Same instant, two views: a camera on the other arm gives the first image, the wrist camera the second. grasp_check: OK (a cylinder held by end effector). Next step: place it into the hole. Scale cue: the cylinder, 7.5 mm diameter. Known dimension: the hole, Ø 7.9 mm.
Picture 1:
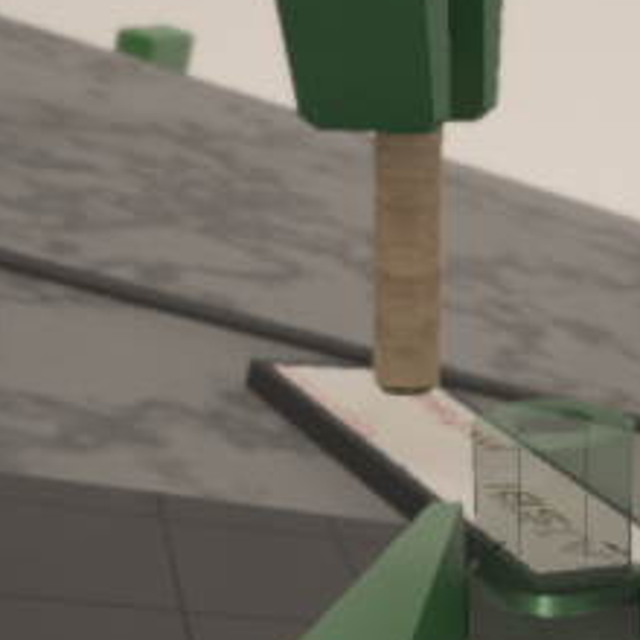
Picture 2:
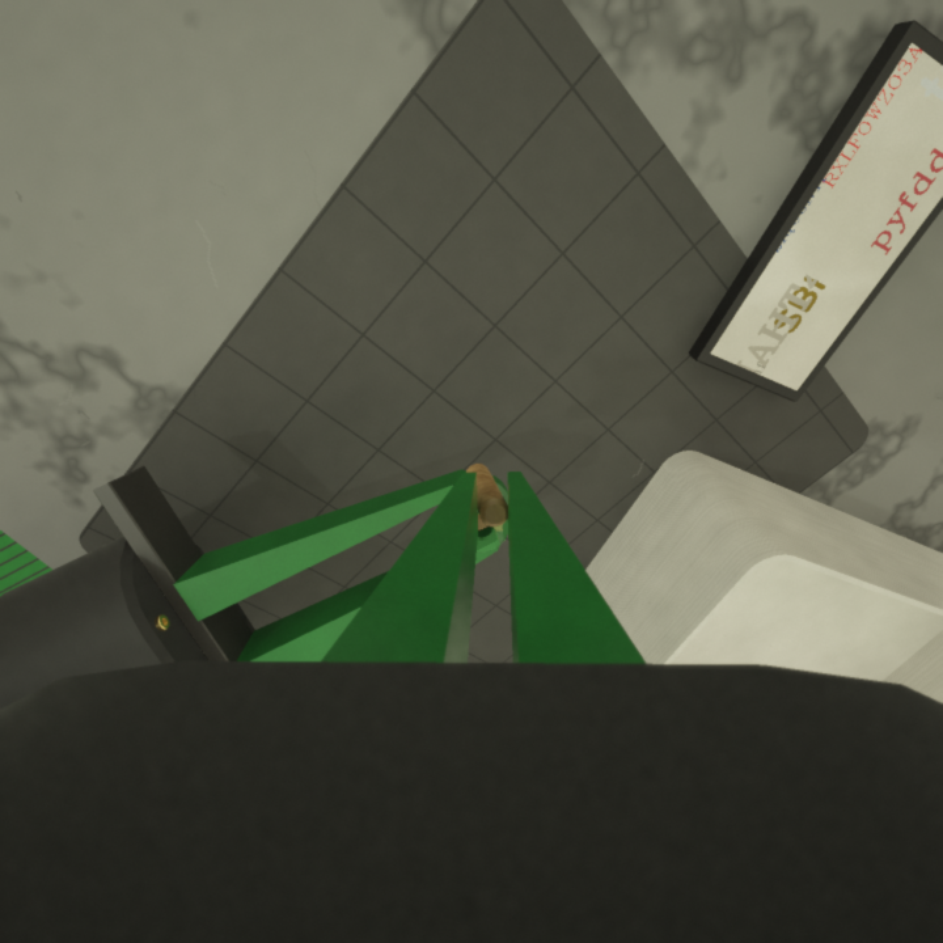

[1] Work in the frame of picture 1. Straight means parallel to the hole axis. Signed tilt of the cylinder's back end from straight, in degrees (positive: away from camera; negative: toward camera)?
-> +6°
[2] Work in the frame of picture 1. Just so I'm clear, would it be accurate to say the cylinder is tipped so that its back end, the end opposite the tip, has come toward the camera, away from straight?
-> No
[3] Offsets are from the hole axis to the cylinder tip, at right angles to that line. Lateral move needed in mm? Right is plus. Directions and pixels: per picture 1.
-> 16 mm
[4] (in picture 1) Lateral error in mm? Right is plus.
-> -16 mm
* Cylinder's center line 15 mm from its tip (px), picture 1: (407, 259)
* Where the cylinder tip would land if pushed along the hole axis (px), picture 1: (407, 404)
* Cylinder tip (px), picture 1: (406, 391)
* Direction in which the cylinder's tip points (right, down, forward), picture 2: [-0.12, -0.27, 0.96]
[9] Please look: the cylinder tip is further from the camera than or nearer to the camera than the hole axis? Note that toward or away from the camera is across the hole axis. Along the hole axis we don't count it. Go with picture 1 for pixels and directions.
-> Further
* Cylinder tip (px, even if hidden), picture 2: (477, 474)
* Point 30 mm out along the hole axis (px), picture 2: (482, 568)
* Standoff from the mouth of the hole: 2 mm
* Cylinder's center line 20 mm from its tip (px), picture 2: (486, 494)
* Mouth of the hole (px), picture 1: (552, 420)
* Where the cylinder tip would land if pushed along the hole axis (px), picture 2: (477, 473)
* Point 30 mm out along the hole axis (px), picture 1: (549, 139)
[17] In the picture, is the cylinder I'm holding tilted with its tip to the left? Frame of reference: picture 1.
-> Yes
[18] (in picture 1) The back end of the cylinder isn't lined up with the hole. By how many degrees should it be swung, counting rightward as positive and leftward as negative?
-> -3°
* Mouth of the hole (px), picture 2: (481, 526)
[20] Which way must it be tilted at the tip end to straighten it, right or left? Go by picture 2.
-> right
